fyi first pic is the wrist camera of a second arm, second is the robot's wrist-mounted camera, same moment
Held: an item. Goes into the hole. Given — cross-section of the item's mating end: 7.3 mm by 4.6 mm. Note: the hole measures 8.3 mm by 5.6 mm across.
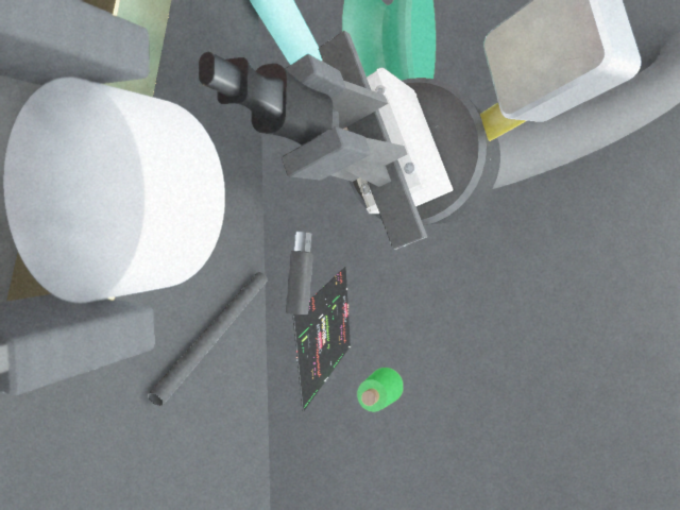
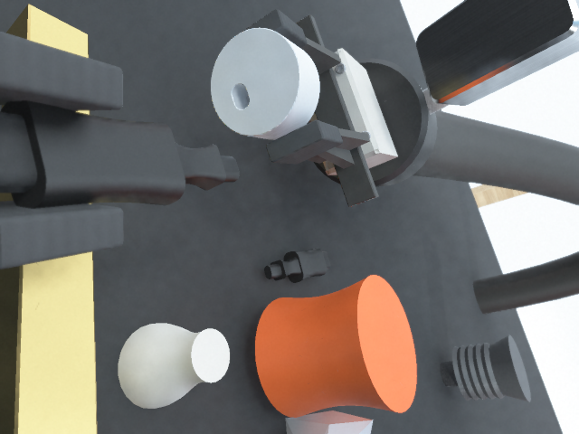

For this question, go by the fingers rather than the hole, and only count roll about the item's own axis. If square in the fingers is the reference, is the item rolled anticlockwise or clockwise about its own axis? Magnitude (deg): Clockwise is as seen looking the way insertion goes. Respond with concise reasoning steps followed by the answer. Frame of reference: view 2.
Across its tip, its midline runs from (228, 157) to (235, 181)
Square in the fingers, that would run from (232, 156) to (231, 182)
So it's rolled about 24° anticlockwise
So: Anticlockwise, 24°
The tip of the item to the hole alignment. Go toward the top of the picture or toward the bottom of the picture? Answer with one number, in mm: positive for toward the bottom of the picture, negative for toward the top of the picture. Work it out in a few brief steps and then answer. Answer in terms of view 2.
Tip at (231, 169), hole at (240, 96)
Gap along the axis ≈ 19.7 mm
Pushed straight in, it lands at (266, 170)
Its miss has a component of 67.5 px toward the bottom of the picture
Scale that way ≈ 3.15 px/mm
Offset = 67.5 / 3.15 = 21.4 mm
So: -21.4
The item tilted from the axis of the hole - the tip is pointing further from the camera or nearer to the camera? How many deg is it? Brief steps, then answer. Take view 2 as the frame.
If it were straight, the item would be seen about 34° from end-on
It's seen about 38° from end-on
Its back end leans 38 - 34 = 4° further from the camera, so its tip points nearer to the camera
So: Nearer, 4°
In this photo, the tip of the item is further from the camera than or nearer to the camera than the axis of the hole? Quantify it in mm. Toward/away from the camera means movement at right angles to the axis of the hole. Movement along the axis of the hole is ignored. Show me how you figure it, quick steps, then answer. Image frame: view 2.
View 2: tip at (231, 169), hole at (240, 96)
View 1: tip at (206, 68), hole at (130, 184)
Let g be the gap along the axis, d the offset away from view 2's camera, and s the offset downward in view 2
s ≈ 21.4 mm
In view 2 it looks -3.0 mm out along the axis: 0.57 g + 0.81 d - 0.11 s = -3.0
In view 1 it looks 15.1 mm out along the axis: 0.78 g - 0.52 d - 0.36 s = 15.1
Solving: g = 19.5 mm, d = -14.5 mm
So: Nearer, 14.5 mm
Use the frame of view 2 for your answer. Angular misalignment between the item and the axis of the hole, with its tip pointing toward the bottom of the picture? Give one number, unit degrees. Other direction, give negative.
1
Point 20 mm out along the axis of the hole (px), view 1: (206, 188)
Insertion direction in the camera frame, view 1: [-0.45, 0.09, -0.89]
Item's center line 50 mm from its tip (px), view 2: (44, 155)
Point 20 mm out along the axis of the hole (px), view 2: (200, 83)
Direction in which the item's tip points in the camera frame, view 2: [0.50, -0.06, 0.87]
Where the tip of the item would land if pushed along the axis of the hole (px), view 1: (128, 39)
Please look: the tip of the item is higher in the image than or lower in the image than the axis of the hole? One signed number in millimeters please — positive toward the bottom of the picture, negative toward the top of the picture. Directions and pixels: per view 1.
-25.4
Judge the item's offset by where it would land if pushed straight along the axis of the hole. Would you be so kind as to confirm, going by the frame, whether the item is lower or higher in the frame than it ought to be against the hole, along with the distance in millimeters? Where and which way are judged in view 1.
Higher, 25.4 mm
